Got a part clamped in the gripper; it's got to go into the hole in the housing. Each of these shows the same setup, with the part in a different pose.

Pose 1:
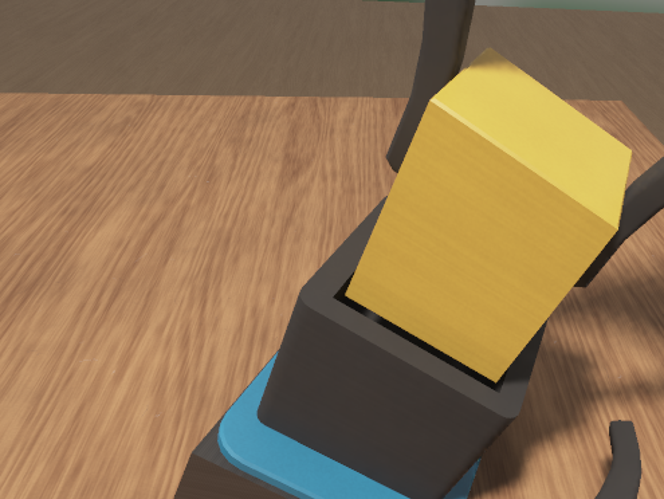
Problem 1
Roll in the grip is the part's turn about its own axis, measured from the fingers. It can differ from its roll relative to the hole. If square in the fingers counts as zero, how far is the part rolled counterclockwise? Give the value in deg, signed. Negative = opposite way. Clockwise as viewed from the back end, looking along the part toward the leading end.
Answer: 0

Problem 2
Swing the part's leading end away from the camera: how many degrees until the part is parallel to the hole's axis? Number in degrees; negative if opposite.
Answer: 0

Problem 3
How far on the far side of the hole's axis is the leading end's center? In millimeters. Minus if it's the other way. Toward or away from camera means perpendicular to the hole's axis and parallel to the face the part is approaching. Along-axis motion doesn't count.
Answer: 0.0
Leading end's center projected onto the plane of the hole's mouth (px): (447, 296)

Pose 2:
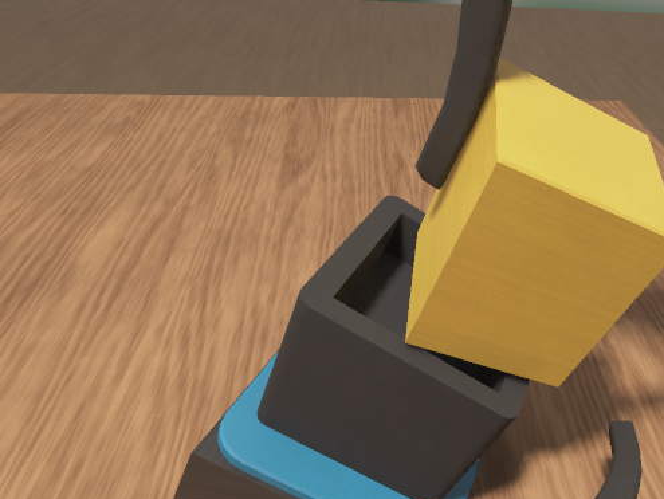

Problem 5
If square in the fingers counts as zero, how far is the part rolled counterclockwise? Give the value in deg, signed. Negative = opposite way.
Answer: 17

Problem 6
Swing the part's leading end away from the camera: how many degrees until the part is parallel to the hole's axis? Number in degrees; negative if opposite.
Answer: -3
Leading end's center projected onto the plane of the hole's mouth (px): (480, 315)

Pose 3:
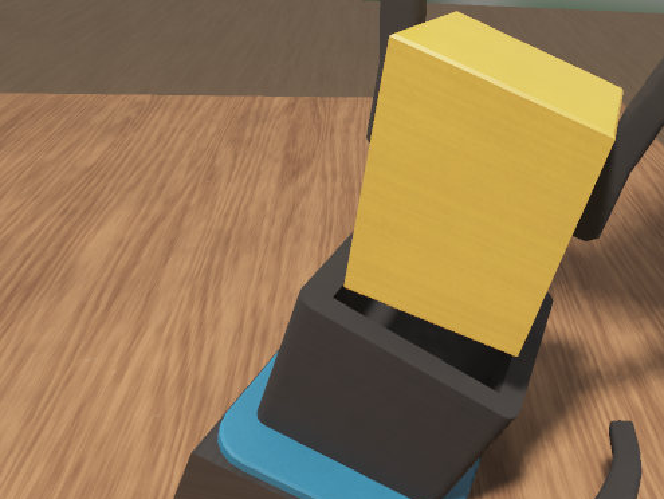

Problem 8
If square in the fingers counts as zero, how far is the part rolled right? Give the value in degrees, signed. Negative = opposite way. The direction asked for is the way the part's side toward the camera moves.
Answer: 0

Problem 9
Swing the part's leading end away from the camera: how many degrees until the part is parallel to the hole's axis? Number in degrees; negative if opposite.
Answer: 5

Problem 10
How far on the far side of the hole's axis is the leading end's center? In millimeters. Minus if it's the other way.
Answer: -5.0
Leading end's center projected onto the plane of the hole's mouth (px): (441, 306)

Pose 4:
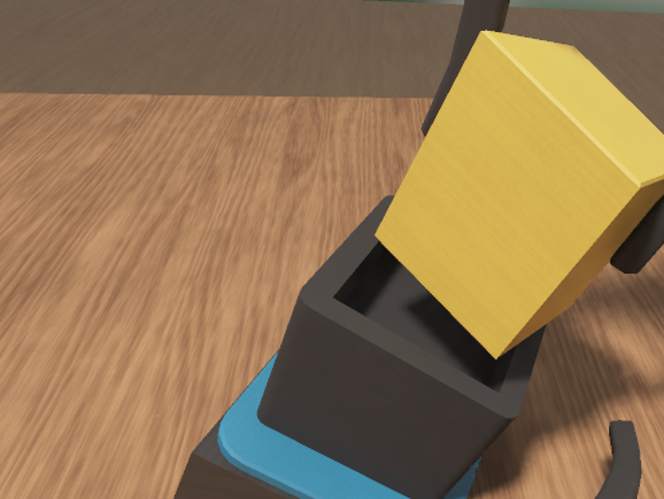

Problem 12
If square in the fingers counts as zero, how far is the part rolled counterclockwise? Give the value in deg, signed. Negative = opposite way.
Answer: -21

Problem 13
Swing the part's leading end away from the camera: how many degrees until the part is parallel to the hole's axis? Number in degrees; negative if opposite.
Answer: 2

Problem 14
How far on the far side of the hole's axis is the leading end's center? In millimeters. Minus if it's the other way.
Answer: 3.3
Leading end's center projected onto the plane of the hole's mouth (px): (465, 299)

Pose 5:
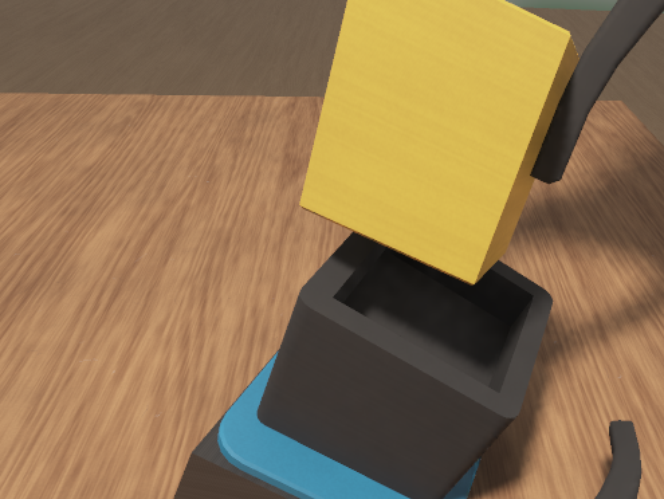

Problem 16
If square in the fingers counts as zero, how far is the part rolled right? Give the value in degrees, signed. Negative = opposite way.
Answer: -5

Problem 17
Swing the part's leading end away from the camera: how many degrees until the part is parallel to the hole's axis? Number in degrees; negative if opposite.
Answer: 19

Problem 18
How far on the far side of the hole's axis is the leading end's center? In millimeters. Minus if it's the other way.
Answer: 1.3
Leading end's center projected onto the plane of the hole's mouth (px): (399, 266)

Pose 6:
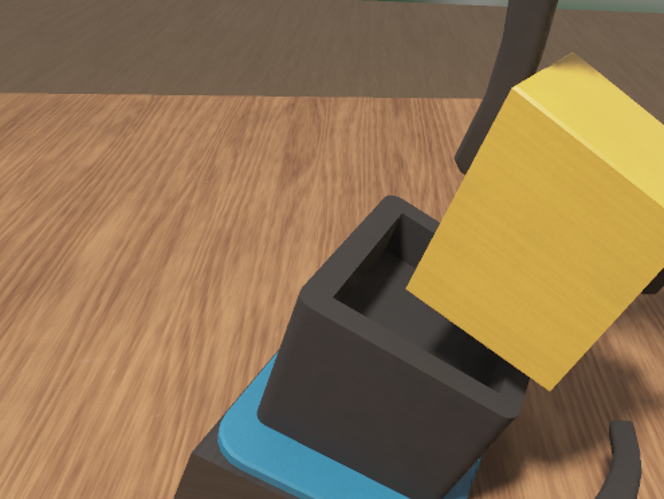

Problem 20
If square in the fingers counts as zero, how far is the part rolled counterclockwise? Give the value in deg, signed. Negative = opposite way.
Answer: -7

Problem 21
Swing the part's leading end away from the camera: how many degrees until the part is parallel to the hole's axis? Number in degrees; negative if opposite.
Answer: 0
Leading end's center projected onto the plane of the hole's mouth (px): (490, 324)

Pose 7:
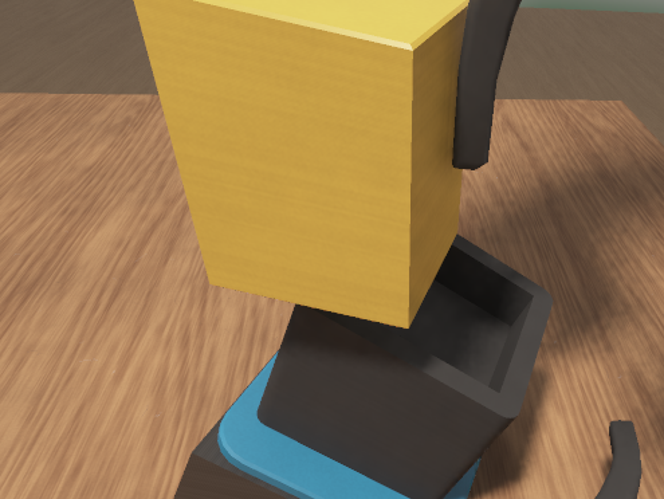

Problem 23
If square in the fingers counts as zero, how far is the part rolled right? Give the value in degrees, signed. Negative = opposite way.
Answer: -16

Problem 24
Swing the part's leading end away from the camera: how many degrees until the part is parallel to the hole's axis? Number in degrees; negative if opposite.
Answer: 1

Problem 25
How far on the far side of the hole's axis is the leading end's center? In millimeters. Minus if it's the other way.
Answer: -15.0
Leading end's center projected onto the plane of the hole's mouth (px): (338, 280)
